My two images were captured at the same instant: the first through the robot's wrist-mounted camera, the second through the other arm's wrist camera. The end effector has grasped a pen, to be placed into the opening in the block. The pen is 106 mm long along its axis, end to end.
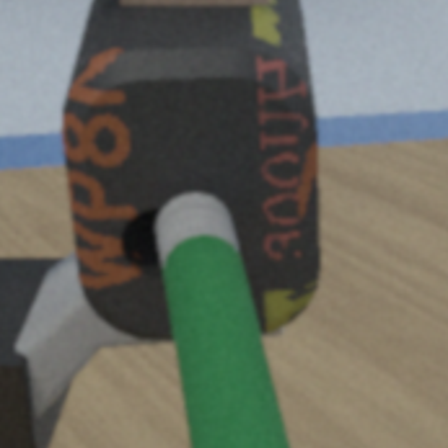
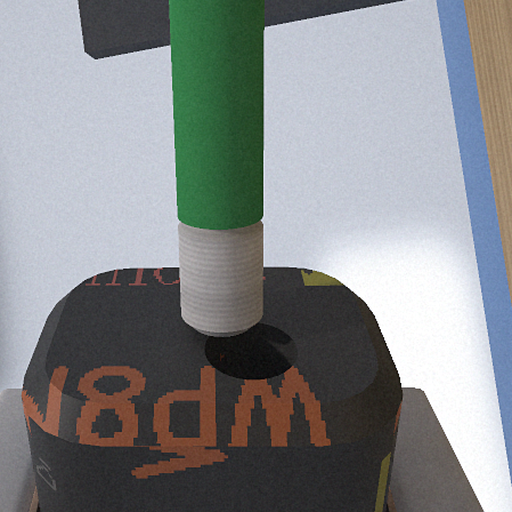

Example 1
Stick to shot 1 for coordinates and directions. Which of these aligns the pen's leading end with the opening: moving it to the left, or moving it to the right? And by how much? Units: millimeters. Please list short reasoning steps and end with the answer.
Leading end at x=193, y=223, opening at x=160, y=243
Gap along the axis ≈ 0.5 mm
Pushed straight in, it lands at x=193, y=221
Its miss has a component of 31.1 px to the right
Scale that way ≈ 9.73 px/mm
Offset = 31.1 / 9.73 = 3.2 mm
Answer: 3.2 mm left
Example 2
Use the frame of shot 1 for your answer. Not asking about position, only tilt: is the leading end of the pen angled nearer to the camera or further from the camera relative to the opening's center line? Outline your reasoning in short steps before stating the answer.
Leading end at x=193, y=223
30 mm back along its center line: x=224, y=372
If it were straight, that would be at x=185, y=379
The difference has a component of 8.5 px nearer to the camera
At about 9.91 px/mm, that's 8.5 / 9.91 = 0.9 mm
Its back end leans asin(0.9 / 30) = 2° that way, so its leading end points further from the camera
Answer: further
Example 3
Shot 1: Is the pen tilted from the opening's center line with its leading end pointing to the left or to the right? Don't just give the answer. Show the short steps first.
Leading end at x=193, y=223
30 mm back along its center line: x=224, y=372
If it were straight, that would be at x=185, y=379
The difference has a component of 38.8 px to the right
At about 11.82 px/mm, that's 38.8 / 11.82 = 3.3 mm
Its back end leans asin(3.3 / 30) = 6° that way, so its leading end points to the left
Answer: left
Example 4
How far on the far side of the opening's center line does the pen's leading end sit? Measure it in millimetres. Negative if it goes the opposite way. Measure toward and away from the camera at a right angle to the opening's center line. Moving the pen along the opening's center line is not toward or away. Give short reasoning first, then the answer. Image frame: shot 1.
Shot 1: leading end at x=193, y=223, opening at x=160, y=243
Shot 2: leading end at x=222, y=321, opening at x=250, y=349
Let g be the gap along the axis, d the offset away from shot 1's camera, and s the offset to the right in shot 1
s ≈ 3.2 mm
In shot 1 it looks -2.4 mm out along the axis: 0.46 g + 0.89 d - 0.02 s = -2.4
In shot 2 it looks 2.4 mm out along the axis: 0.8 g - 0.03 d + 0.6 s = 2.4
Solving: g = 0.5 mm, d = -2.9 mm
Answer: -2.9
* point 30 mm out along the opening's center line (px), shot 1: x=145, y=403
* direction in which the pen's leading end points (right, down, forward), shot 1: [-0.17, -0.47, 0.87]
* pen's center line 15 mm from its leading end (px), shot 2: x=219, y=166
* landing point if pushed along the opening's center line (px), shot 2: x=222, y=325
